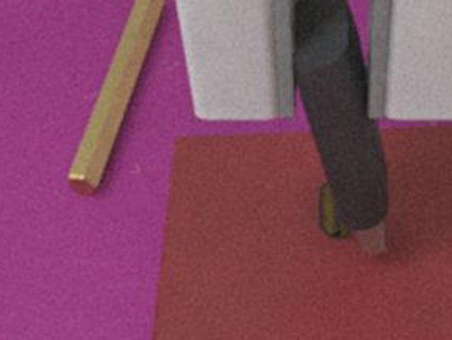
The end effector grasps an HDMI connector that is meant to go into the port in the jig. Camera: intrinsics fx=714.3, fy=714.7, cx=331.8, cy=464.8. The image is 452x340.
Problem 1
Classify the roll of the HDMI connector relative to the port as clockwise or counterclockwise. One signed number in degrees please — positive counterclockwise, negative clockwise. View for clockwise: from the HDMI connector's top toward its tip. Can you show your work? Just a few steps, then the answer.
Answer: Across its tip, its midline runs from (360, 226) to (383, 222)
Matched to the port, that would run from (360, 226) to (383, 222)
So it's rolled about 0°
So: 0
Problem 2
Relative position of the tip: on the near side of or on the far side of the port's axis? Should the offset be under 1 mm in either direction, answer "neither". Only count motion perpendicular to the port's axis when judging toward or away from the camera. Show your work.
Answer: Tip at (372, 224), port at (335, 207)
Gap along the axis ≈ 4.1 mm
Pushed straight in, it lands at (371, 239)
Its miss has a component of 33.3 px to the near side
Scale that way ≈ 3.9 px/mm
Offset = 33.3 / 3.9 = 8.5 mm
So: near side
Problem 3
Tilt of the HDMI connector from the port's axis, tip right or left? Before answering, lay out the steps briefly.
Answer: Tip at (372, 224)
30 mm back along its center line: (338, 98)
If it were straight, that would be at (372, 87)
The difference has a component of 34.4 px left
At about 6.49 px/mm, that's 34.4 / 6.49 = 5.3 mm
Its top leans asin(5.3 / 30) = 10° that way, so its tip points right
So: right
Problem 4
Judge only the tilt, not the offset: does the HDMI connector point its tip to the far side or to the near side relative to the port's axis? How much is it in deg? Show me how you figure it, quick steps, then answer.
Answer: If it were straight, the HDMI connector would be seen about 42° from end-on
It's seen about 40° from end-on
Its top leans 42 - 40 = 2° to the near side, so its tip points to the far side
So: 2° to the far side
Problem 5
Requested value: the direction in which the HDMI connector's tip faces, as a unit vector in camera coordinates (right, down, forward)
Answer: [0.22, 0.34, 0.91]
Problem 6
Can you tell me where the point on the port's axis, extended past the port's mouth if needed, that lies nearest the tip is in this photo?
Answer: (334, 192)
